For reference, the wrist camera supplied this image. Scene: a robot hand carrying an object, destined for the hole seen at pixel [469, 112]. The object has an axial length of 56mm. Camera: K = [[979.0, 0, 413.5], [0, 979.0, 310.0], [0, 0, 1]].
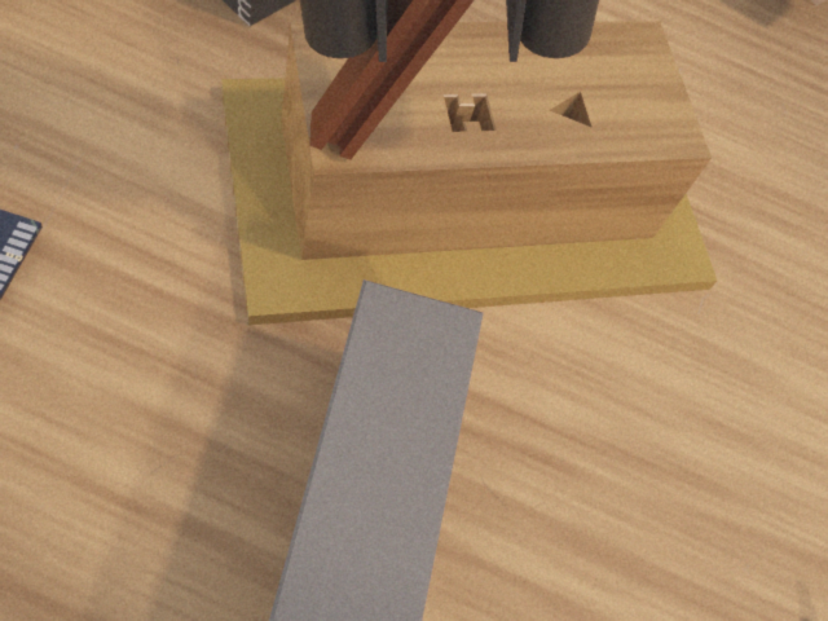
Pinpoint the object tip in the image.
[329, 138]
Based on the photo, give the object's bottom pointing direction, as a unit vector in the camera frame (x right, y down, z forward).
[-0.50, 0.47, 0.73]
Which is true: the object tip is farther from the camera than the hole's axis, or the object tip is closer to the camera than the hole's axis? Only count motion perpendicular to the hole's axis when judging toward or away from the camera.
closer
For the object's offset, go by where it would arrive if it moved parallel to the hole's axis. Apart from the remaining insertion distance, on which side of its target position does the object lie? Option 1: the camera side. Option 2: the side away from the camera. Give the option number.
1
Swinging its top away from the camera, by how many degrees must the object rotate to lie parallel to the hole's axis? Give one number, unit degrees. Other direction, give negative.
-8
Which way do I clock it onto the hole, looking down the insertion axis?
Counterclockwise
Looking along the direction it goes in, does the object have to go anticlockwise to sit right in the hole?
Yes
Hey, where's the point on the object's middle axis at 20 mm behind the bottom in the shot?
[382, 65]
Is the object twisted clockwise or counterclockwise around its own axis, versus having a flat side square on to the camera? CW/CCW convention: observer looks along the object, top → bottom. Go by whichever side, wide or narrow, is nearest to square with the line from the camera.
counterclockwise
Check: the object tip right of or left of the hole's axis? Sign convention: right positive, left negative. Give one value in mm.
-23.9
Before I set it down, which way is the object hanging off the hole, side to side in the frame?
Left
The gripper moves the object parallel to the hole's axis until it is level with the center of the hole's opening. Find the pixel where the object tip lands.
[328, 143]
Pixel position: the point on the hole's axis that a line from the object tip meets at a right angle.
[471, 107]
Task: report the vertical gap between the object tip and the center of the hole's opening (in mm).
1.6
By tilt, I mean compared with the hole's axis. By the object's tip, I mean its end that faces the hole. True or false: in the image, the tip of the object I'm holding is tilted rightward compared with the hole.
False
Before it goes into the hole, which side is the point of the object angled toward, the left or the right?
It's angled toward the left.
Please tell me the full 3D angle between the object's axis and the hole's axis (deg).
20
